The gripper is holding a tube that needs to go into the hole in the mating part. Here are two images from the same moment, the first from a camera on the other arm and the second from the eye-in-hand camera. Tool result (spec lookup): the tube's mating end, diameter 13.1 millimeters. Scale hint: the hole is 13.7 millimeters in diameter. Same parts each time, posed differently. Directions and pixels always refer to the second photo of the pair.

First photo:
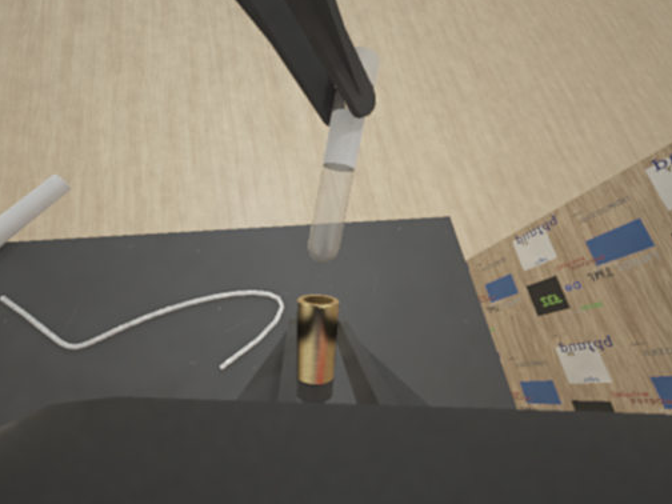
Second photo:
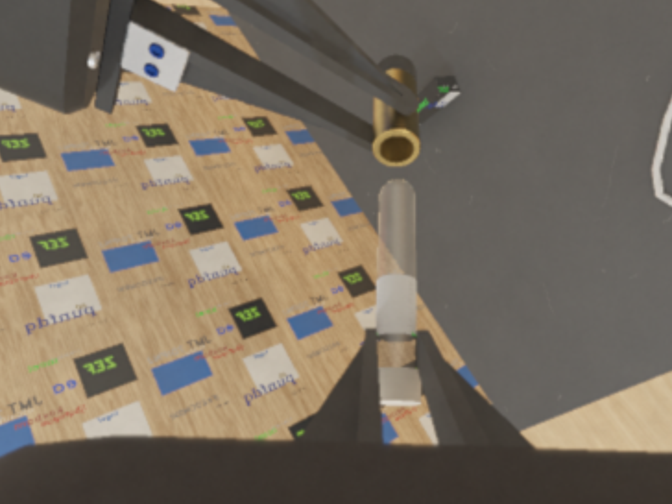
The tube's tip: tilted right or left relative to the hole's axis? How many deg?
Right, 2°
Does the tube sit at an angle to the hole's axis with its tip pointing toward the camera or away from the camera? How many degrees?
Toward, 9°
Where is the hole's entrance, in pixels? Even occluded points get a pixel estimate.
(396, 149)
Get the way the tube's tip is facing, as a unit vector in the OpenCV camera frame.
[0.03, -0.94, 0.33]

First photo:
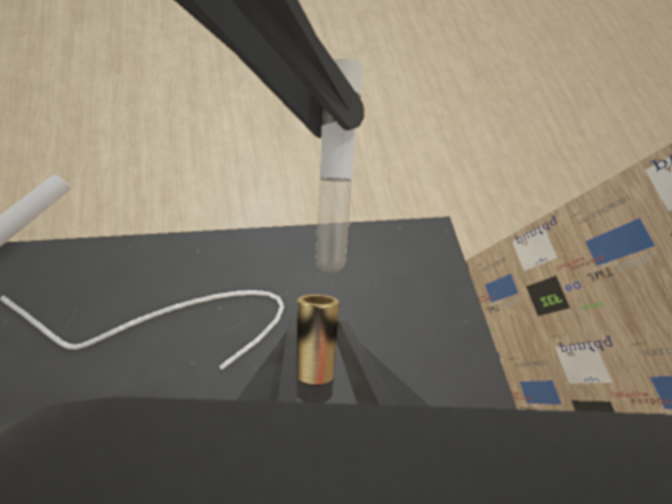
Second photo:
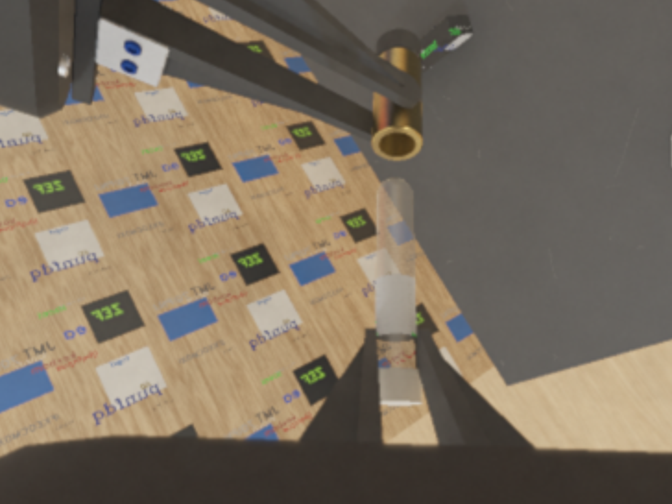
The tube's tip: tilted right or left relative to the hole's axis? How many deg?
Left, 1°
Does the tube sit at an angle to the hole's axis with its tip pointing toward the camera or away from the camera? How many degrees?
Toward, 1°
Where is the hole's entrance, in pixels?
(397, 145)
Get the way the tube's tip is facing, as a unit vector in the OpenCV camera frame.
[0.01, -0.95, 0.31]

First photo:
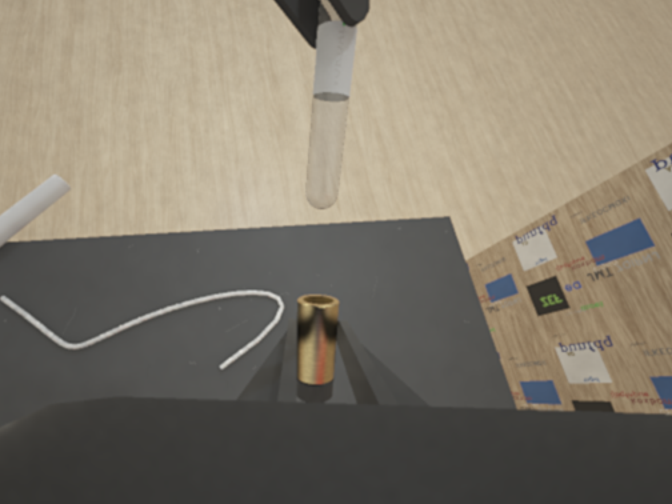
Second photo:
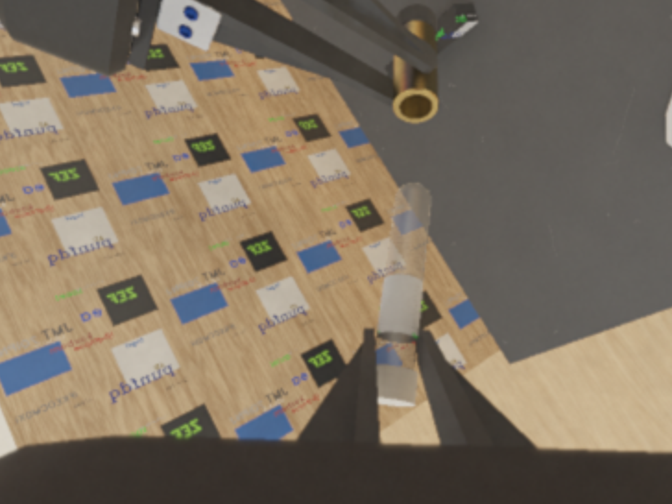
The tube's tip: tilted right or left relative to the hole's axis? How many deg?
Right, 6°
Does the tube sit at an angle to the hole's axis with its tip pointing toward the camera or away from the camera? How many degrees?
Away, 2°
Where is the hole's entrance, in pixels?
(415, 107)
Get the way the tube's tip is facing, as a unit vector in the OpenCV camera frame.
[0.14, -0.93, 0.35]

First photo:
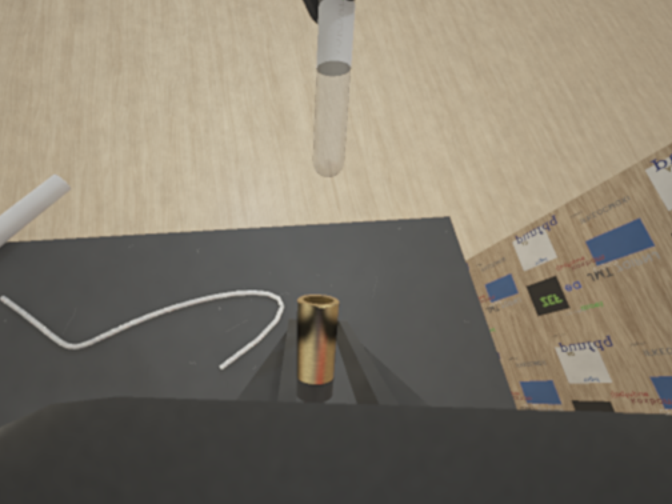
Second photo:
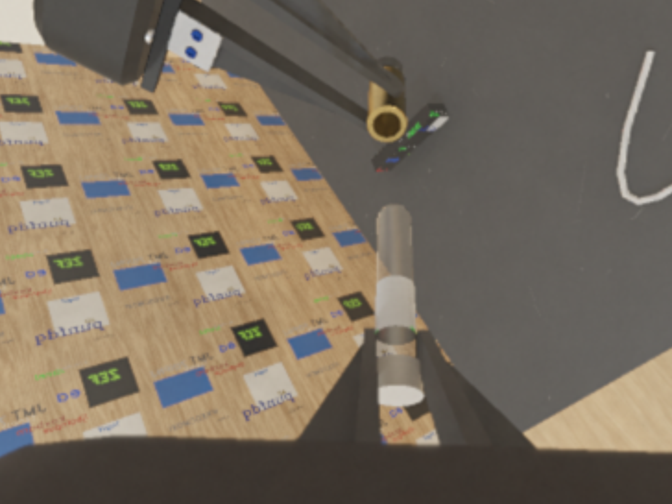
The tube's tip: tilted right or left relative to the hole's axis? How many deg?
0°
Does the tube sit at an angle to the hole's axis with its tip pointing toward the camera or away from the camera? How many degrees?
0°
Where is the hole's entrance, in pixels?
(387, 125)
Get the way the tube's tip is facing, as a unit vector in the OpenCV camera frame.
[0.02, -0.82, 0.58]

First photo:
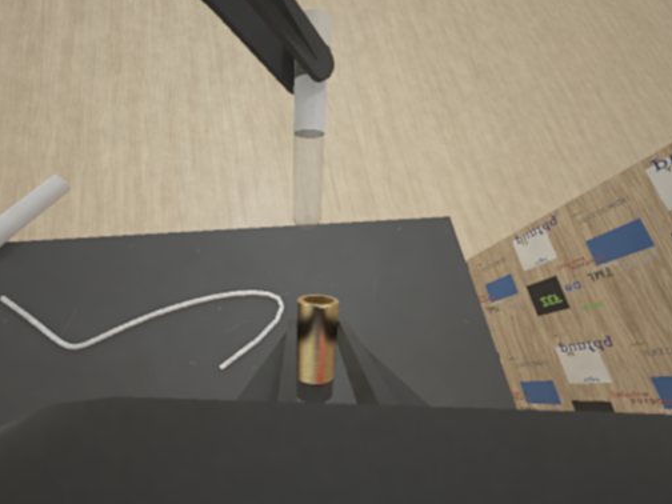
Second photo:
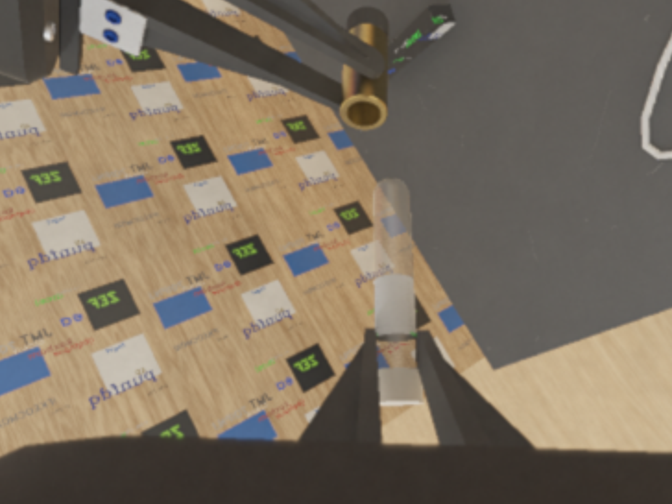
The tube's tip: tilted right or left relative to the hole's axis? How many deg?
Left, 2°
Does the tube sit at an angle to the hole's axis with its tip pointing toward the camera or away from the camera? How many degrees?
Toward, 1°
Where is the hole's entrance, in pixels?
(363, 114)
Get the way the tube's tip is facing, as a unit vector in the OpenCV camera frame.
[-0.01, -0.95, 0.31]

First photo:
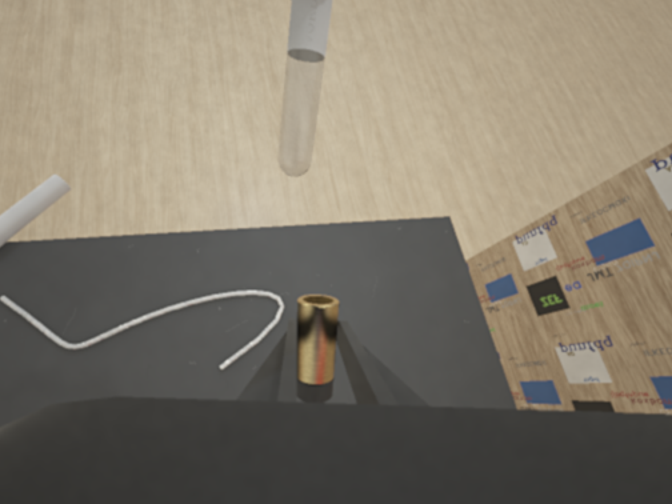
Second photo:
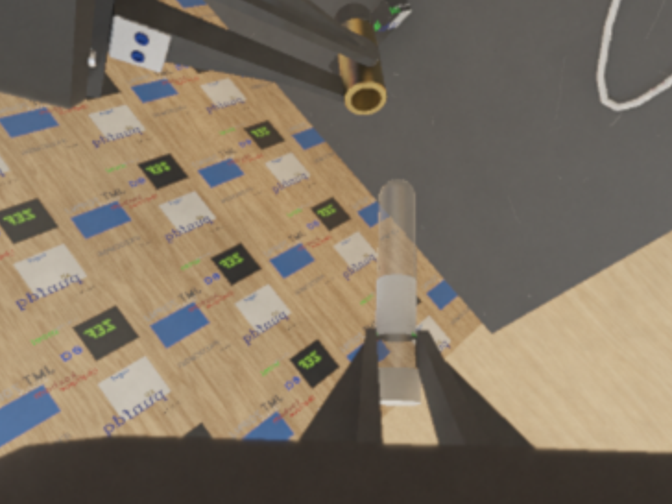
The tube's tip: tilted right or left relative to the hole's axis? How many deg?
Right, 9°
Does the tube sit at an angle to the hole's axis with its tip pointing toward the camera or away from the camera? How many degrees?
Away, 2°
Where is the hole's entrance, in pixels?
(366, 99)
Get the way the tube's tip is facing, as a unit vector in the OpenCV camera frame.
[0.03, -0.94, 0.33]
